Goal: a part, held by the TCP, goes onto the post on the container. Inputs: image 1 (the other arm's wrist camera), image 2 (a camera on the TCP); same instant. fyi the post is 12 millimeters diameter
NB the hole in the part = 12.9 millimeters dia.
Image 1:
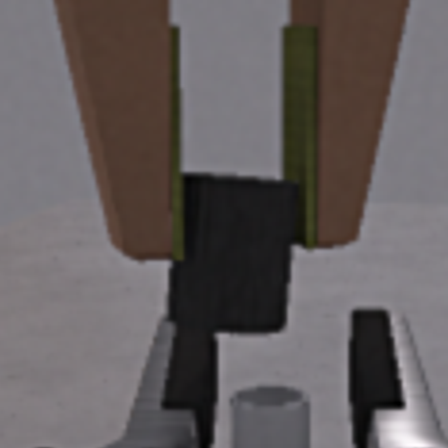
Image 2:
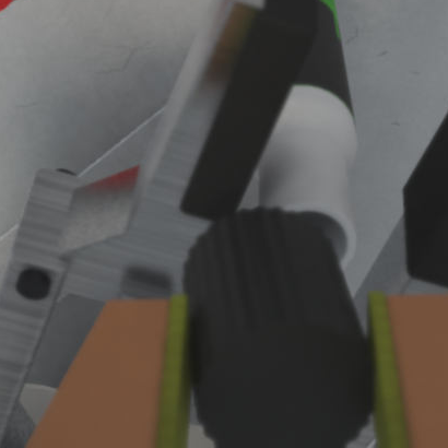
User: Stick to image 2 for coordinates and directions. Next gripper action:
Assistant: Swing the part's tail end 7° left and 3° farther from the camera, pivoting on its leading end. Move the part 5.7 mm right and 3.5 mm farther from the camera. Then guide it straight on.
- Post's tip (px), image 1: x=270, y=396
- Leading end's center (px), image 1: x=225, y=323
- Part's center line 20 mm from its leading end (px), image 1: x=237, y=189
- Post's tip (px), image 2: x=307, y=244
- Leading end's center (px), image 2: x=260, y=274
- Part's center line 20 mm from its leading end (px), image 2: x=284, y=385
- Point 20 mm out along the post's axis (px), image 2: x=315, y=348
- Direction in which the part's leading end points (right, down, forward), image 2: [-0.07, -0.42, 0.91]
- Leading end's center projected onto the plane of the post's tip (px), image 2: x=260, y=222
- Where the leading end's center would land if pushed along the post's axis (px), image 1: x=227, y=393
